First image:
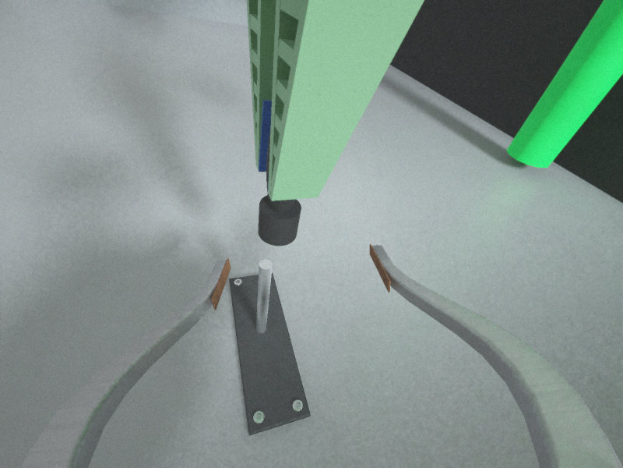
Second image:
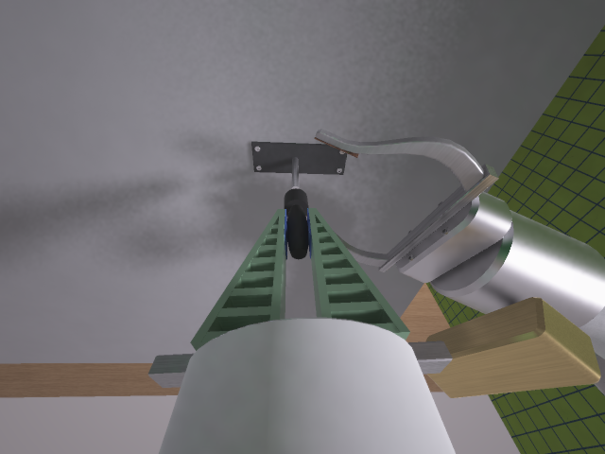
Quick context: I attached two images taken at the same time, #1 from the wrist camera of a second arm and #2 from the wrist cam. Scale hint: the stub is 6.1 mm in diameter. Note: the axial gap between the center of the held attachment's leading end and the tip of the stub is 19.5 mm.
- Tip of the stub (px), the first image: (265, 264)
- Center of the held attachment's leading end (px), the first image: (277, 232)
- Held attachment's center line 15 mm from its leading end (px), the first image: (280, 204)
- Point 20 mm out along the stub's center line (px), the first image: (268, 232)
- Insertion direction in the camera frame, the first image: [-0.15, 0.73, 0.66]
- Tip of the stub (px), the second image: (295, 189)
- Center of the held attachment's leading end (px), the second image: (295, 198)
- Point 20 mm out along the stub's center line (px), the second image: (295, 203)
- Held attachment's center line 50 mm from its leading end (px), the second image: (298, 248)
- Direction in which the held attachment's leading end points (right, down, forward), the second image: [-0.05, -0.63, 0.77]
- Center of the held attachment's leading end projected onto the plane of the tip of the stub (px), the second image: (295, 184)
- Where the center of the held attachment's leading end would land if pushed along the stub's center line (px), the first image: (274, 263)
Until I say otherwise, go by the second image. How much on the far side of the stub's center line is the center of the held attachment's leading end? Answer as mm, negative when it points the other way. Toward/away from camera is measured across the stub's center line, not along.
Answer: -4.0
